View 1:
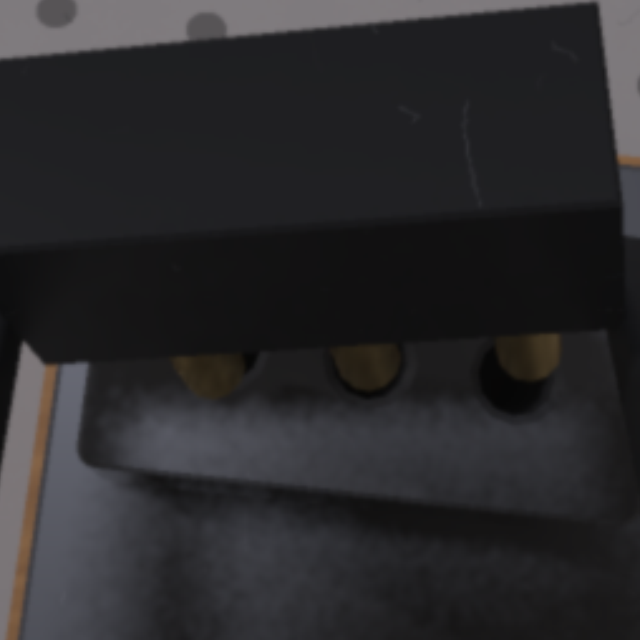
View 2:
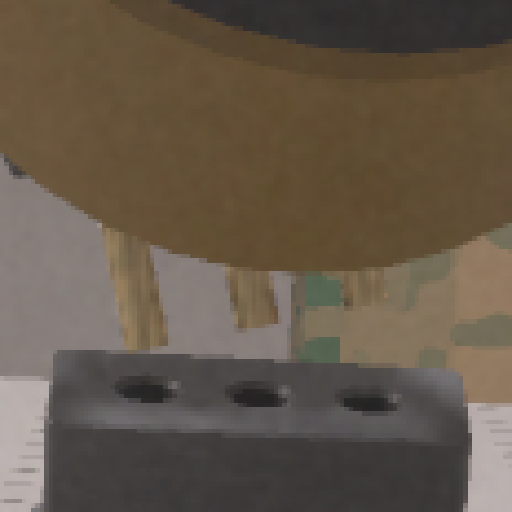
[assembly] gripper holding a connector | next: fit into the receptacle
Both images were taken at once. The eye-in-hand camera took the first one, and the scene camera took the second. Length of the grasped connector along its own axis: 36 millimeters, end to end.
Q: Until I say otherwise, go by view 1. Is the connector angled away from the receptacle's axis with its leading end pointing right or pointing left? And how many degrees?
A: Right, 12 degrees
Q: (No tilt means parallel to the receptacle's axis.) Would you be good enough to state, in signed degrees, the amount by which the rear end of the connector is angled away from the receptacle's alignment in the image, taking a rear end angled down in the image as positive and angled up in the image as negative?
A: -20°
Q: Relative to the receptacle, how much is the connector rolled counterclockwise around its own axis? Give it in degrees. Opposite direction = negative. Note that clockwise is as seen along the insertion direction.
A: 7
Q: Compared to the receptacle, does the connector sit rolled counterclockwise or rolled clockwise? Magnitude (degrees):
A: Counterclockwise, 7 degrees
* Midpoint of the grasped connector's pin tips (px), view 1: (369, 359)
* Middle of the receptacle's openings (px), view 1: (370, 360)
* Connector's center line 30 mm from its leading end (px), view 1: (294, 172)
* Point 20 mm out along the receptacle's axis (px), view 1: (390, 351)
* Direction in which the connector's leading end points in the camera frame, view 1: [0.18, 0.55, 0.82]
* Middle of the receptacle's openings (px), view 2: (259, 394)
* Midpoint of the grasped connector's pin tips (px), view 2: (258, 326)
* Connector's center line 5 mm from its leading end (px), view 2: (249, 280)
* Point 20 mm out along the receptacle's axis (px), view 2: (270, 220)
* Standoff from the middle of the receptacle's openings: 8.0 mm
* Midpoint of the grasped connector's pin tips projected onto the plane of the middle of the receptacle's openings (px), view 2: (254, 394)
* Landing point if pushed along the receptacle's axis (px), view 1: (362, 362)
